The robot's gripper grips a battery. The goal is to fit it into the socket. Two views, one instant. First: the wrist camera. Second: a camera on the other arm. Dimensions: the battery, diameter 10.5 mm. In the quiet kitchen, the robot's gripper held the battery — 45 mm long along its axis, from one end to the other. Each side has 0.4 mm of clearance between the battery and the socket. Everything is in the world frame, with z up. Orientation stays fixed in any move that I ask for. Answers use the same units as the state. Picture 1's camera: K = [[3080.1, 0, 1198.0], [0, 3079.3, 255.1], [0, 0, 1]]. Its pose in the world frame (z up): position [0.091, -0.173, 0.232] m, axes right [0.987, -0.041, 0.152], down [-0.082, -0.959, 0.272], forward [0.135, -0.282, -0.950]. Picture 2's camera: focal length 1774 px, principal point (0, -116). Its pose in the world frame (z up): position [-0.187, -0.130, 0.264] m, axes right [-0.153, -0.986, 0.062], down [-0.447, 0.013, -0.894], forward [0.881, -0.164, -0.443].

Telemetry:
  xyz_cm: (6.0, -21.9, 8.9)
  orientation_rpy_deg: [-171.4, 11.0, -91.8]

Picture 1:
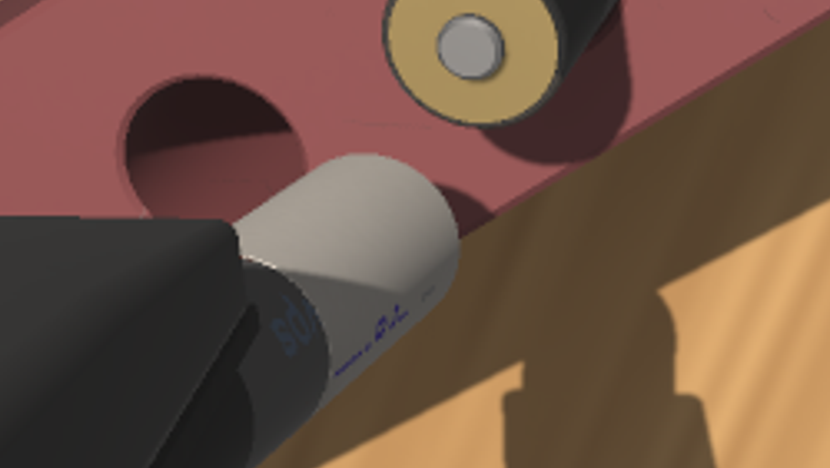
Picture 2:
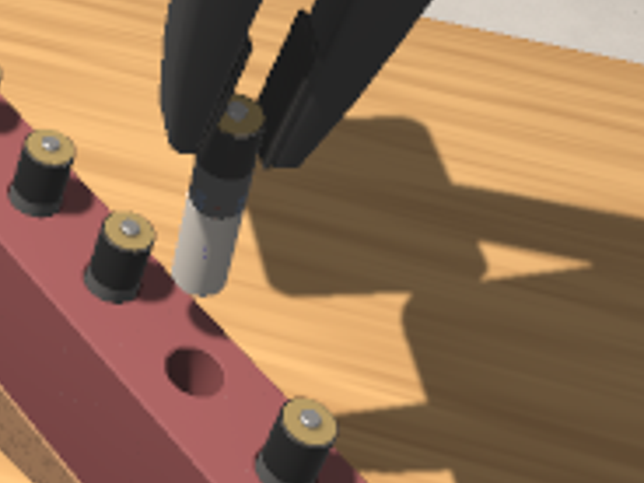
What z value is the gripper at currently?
8.9
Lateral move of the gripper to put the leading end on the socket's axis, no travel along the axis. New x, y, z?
(4.7, -21.8, 8.7)
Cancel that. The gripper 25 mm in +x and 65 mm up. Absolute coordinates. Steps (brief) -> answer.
Now at (6.0, -21.9, 8.9)
Move by (2.5, 0.0, 6.5)
x: 6.0 + 2.5 = 8.5
y: -21.9 + 0.0 = -21.9
z: 8.9 + 6.5 = 15.4
=> (8.5, -21.9, 15.4)
